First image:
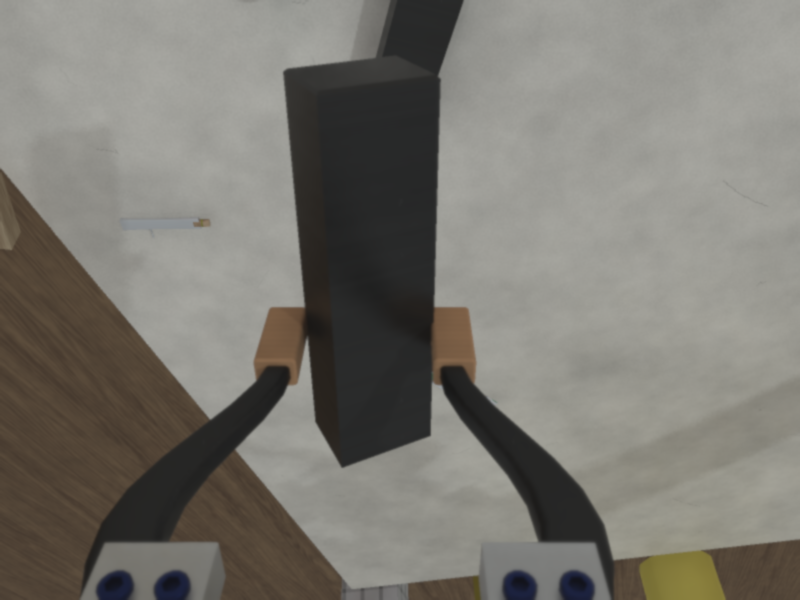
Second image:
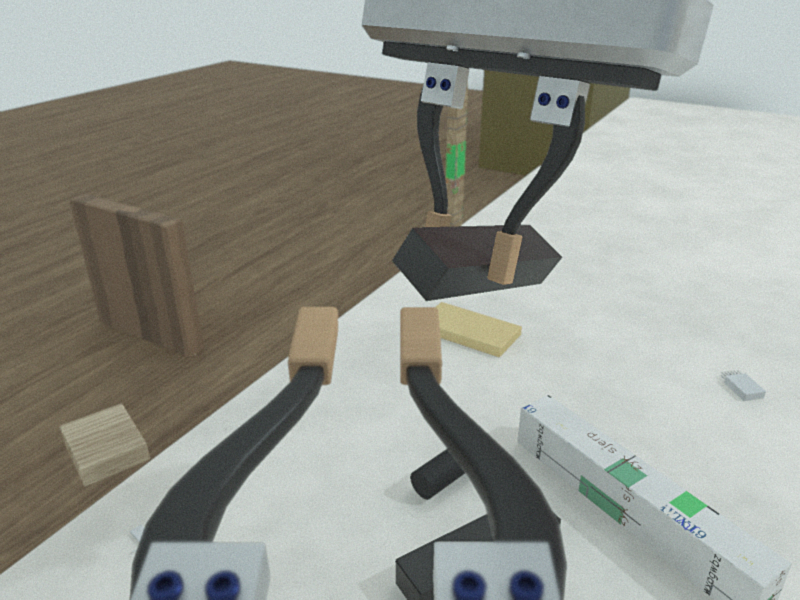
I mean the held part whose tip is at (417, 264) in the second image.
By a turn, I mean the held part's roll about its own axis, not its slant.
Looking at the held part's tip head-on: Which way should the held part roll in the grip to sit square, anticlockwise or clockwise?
Anticlockwise
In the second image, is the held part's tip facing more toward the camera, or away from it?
Toward
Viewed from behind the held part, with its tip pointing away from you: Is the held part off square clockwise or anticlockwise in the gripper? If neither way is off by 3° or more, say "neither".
Anticlockwise
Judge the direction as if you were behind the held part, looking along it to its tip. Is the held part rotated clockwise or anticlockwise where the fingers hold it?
Anticlockwise
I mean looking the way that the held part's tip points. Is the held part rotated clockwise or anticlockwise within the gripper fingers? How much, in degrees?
27° anticlockwise
